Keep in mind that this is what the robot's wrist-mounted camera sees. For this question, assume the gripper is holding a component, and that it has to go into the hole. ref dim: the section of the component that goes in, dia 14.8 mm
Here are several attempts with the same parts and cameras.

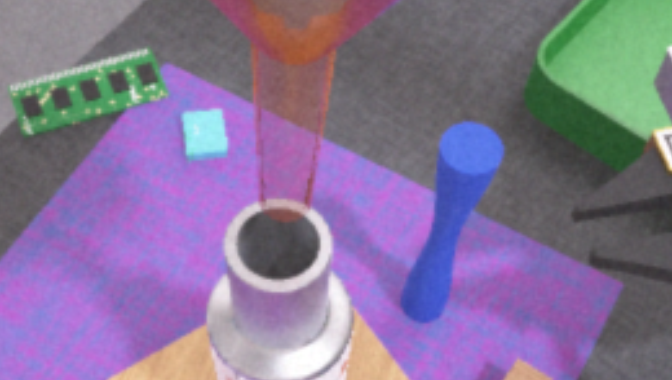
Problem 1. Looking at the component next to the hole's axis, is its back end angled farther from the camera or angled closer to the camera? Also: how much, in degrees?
0°
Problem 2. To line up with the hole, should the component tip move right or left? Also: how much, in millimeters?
1.9 mm left

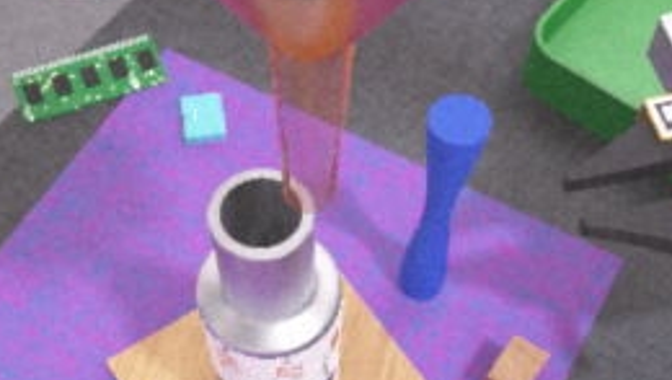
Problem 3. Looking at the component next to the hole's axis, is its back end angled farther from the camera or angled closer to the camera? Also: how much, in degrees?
1° closer
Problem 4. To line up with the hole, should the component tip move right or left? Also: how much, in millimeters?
12.0 mm left

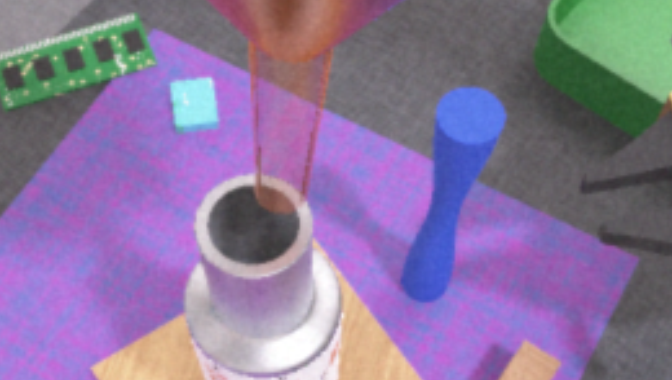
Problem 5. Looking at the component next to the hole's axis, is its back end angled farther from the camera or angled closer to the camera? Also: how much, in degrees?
0°
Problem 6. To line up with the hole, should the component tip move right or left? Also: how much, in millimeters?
7.0 mm left

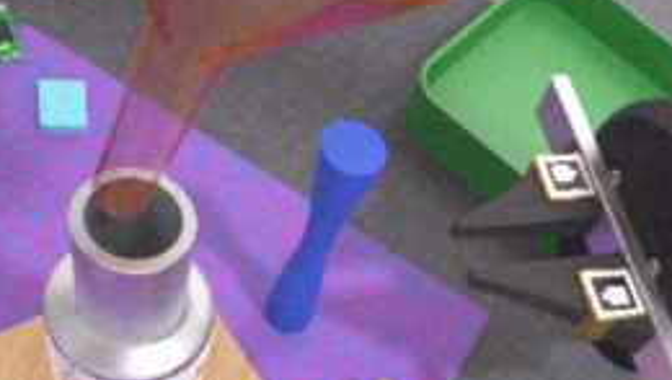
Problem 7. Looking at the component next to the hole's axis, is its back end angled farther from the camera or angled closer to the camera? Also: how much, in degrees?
1° farther
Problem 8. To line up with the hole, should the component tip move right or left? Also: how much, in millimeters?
3.3 mm right

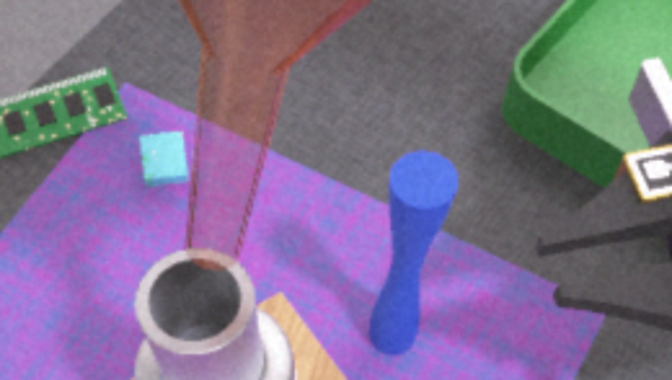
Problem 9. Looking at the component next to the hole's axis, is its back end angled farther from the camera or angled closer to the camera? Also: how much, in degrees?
9° farther
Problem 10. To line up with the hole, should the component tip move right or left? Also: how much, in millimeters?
6.5 mm left

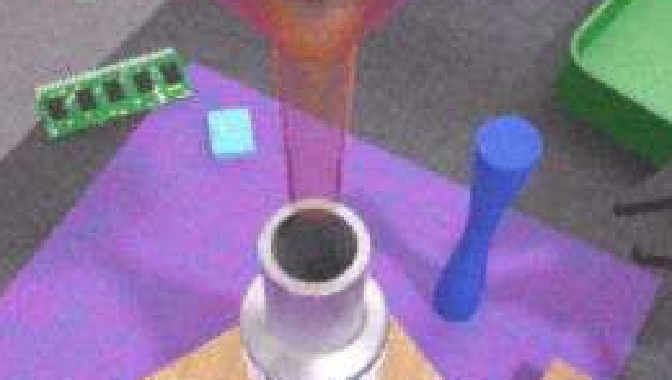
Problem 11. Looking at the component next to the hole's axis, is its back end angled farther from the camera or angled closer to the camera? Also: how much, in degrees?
0°
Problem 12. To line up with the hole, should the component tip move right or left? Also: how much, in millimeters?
0.0 mm

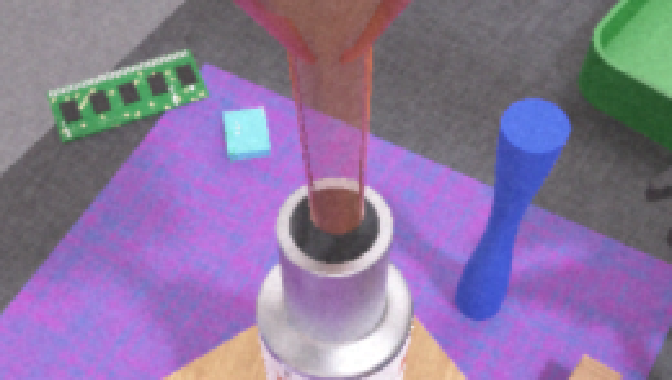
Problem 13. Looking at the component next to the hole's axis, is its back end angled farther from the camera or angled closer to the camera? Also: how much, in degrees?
2° farther
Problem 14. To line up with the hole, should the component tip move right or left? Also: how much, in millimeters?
0.6 mm left

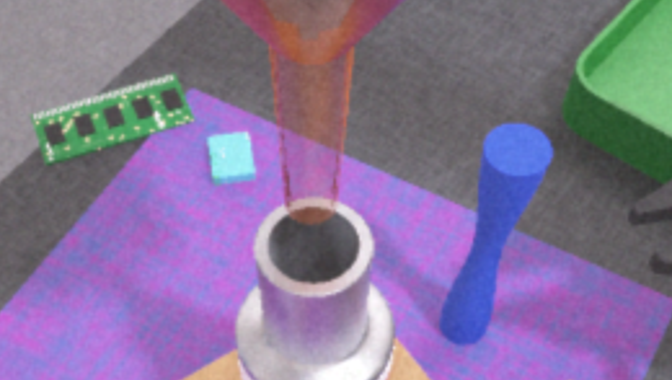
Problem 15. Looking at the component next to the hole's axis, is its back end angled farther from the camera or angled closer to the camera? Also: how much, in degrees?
2° closer
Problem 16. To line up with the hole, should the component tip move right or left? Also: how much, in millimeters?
0.4 mm right
